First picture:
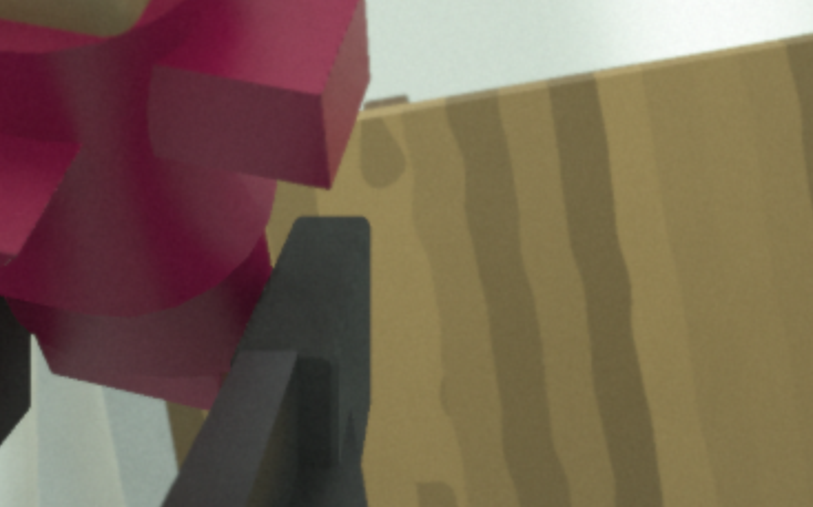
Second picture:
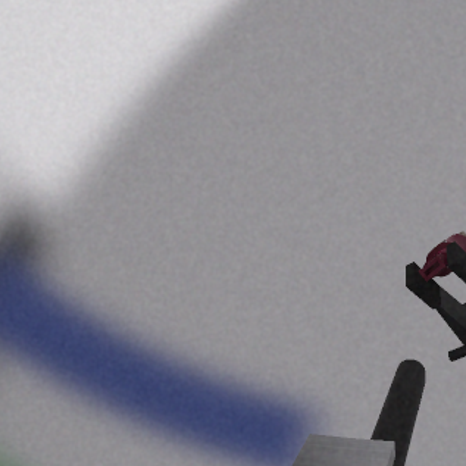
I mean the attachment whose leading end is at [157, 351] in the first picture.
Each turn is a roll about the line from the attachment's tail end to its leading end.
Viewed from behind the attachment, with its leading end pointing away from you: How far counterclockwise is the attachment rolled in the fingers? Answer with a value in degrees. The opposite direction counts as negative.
-13
